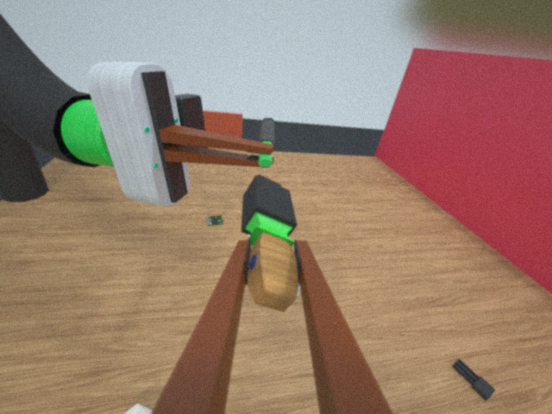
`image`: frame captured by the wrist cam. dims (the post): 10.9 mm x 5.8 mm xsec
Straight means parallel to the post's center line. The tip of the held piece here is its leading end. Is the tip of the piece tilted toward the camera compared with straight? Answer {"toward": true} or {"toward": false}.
{"toward": true}

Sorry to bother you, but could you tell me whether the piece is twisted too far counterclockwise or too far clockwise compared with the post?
Clockwise

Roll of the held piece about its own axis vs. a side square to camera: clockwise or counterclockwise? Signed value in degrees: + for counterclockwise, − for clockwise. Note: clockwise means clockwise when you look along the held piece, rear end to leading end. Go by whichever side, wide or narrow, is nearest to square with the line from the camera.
-33

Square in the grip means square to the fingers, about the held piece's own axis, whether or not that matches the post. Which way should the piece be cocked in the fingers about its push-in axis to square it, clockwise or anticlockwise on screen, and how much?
anticlockwise, 30°

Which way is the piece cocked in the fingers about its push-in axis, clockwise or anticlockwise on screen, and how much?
clockwise, 30°

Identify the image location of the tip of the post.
(265, 163)

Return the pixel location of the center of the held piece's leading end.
(265, 186)

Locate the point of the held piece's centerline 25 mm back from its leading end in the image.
(267, 207)

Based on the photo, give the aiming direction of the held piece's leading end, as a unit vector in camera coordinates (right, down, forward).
[-0.07, -0.57, 0.82]

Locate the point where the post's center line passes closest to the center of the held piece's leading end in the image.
(263, 185)

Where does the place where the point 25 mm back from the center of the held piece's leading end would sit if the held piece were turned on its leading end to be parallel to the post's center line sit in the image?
(264, 205)

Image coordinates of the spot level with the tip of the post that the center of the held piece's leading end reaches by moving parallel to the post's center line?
(267, 163)
